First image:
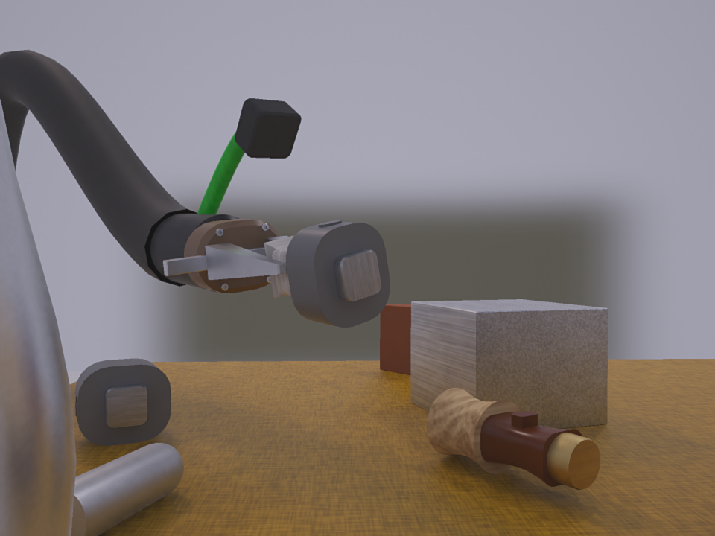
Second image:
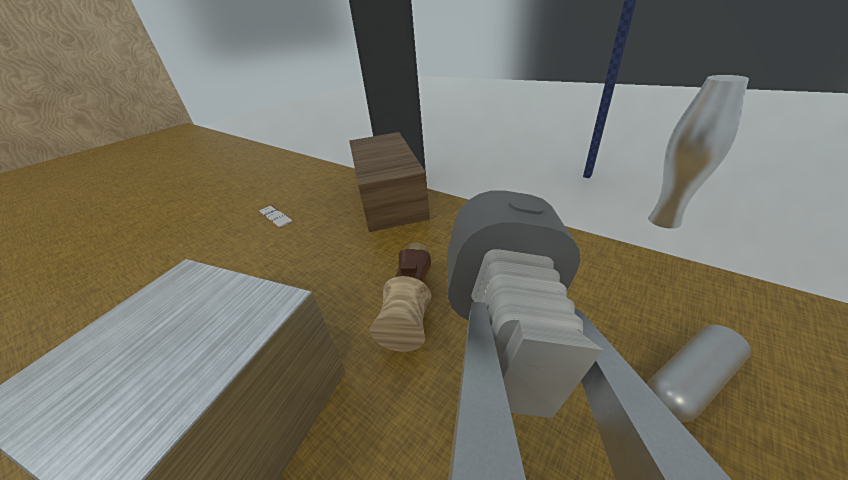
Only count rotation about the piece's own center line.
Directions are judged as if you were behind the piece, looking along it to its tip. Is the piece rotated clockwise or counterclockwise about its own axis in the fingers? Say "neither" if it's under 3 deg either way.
Clockwise
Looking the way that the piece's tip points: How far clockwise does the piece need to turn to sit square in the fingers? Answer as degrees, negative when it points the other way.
-6.0
